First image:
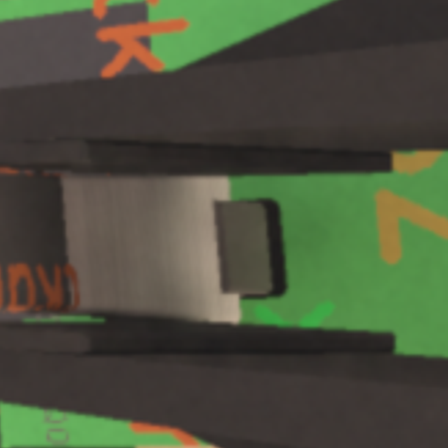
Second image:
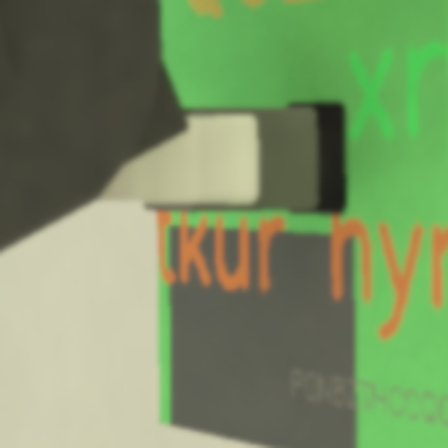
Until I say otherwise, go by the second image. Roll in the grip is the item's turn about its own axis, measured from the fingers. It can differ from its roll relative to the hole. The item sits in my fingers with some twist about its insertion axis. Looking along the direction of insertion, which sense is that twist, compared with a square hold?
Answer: Counterclockwise
